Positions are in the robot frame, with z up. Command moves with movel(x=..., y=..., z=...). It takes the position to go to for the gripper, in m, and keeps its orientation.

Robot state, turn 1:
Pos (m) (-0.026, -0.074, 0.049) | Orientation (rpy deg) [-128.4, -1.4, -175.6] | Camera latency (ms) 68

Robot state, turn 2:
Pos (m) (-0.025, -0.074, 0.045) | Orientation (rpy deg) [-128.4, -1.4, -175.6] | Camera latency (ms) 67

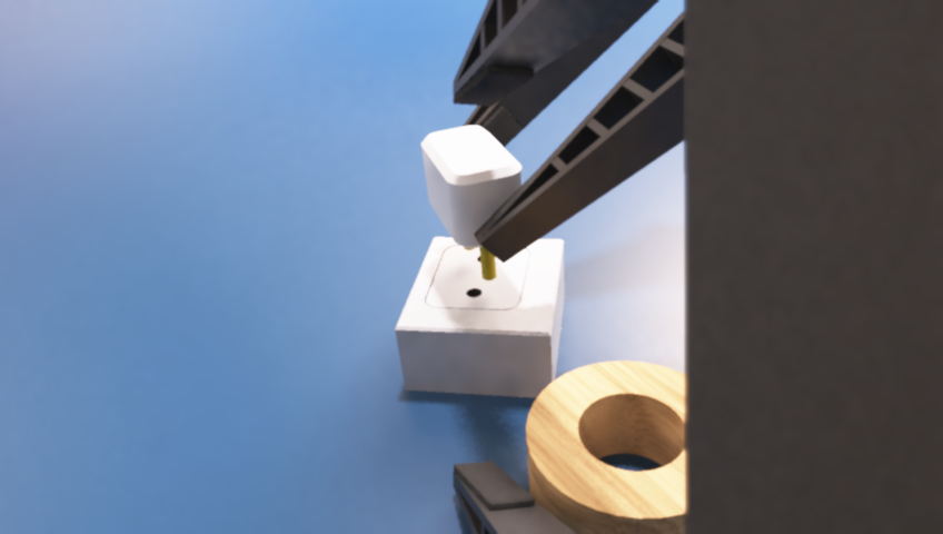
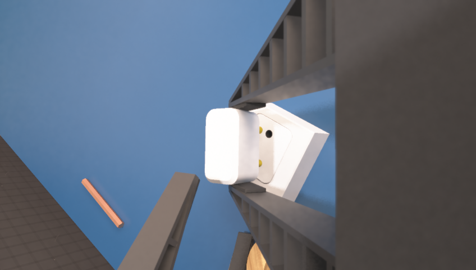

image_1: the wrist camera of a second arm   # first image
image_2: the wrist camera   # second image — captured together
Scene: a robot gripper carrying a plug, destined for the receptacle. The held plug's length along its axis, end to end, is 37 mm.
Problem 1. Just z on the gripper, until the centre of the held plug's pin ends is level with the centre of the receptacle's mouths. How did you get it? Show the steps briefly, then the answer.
Now at (-0.025, -0.074, 0.045)
Move by (0.000, 0.000, -0.004)
x: -0.025 + 0.000 = -0.025
y: -0.074 + 0.000 = -0.074
z: 0.045 - 0.004 = 0.041
=> movel(x=-0.025, y=-0.074, z=0.041)
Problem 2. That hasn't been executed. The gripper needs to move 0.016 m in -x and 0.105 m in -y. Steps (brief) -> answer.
Now at (-0.025, -0.074, 0.045)
Move by (-0.016, -0.105, 0.000)
x: -0.025 - 0.016 = -0.041
y: -0.074 - 0.105 = -0.179
z: 0.045 + 0.000 = 0.045
=> movel(x=-0.041, y=-0.179, z=0.045)
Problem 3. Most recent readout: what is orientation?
[-128.4, -1.4, -175.6]
